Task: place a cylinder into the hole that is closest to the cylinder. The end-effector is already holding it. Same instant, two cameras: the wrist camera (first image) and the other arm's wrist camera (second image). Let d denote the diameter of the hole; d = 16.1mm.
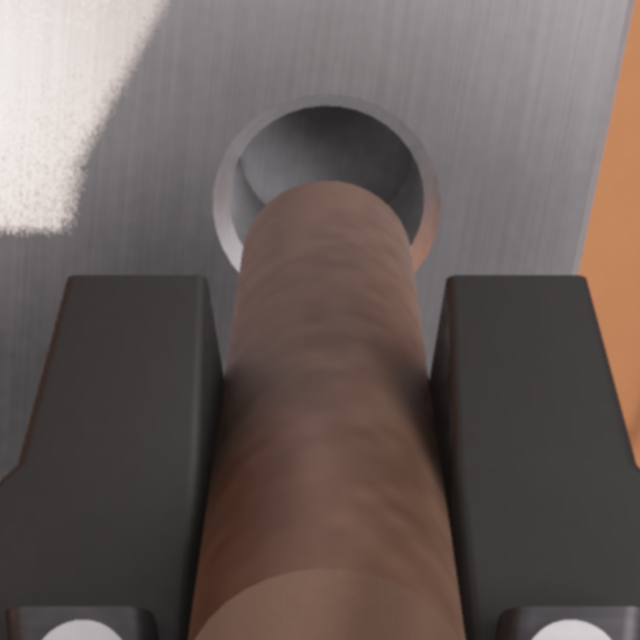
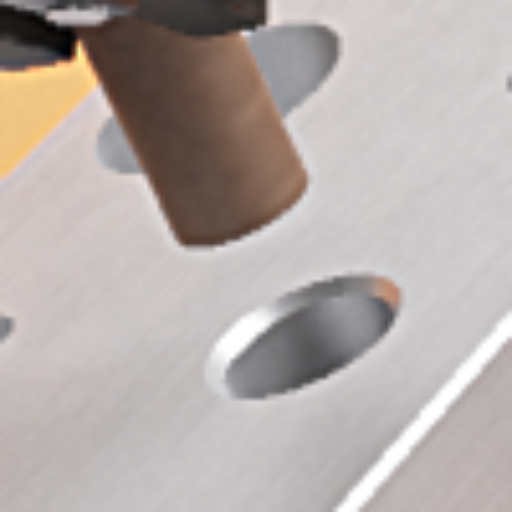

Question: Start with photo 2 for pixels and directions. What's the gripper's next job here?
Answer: It's lined up and straight, so slide it straight in.
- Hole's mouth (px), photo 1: (326, 206)
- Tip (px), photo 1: (326, 262)
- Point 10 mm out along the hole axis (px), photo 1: (326, 247)
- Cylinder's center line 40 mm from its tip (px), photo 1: (326, 529)
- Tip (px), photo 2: (241, 206)
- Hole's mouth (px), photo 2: (302, 336)
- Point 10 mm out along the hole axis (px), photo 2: (257, 242)
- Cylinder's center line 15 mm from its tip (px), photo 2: (170, 59)
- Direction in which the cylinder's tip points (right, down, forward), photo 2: [0.46, 0.76, 0.46]
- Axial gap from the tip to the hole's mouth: 14 mm
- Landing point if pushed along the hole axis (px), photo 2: (303, 335)
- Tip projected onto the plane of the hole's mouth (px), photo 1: (326, 204)
